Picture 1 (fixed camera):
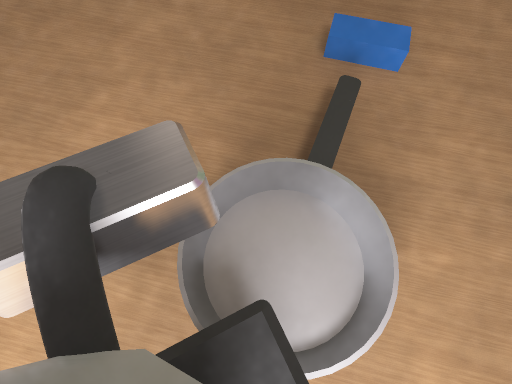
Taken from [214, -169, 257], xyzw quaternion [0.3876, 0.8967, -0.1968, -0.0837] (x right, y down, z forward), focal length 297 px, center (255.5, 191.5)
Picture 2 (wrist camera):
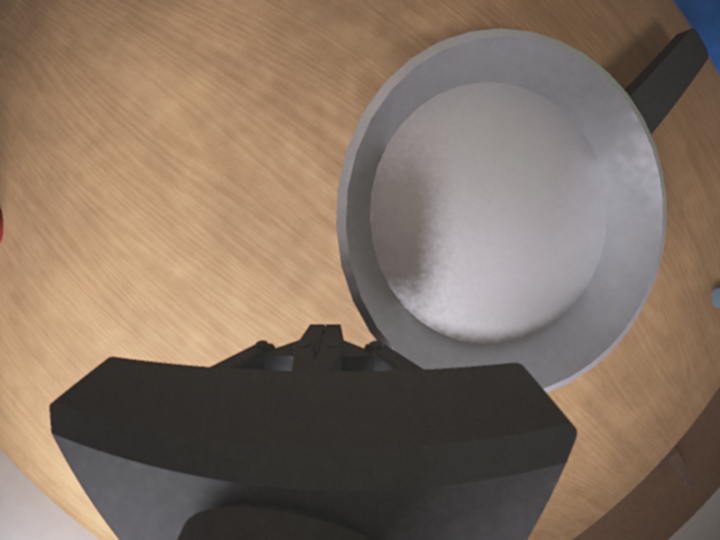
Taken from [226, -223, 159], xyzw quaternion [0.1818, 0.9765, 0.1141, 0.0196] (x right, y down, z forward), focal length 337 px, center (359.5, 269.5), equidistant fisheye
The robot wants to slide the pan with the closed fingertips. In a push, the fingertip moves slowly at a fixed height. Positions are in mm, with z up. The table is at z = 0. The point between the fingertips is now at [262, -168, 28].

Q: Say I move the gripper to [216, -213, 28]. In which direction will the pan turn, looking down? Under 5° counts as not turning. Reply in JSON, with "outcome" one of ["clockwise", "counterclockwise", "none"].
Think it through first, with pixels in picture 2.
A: The push goes from [326, 344] to [393, 207].
In picture 2, it goes mostly up.
The center of mass is at [525, 208]. Projected to the push's height, it's at [540, 210].
The push's line passes left of the center of mass.
Pushing up, left of the center of mass, turns it clockwise.
Answer: {"outcome": "clockwise"}
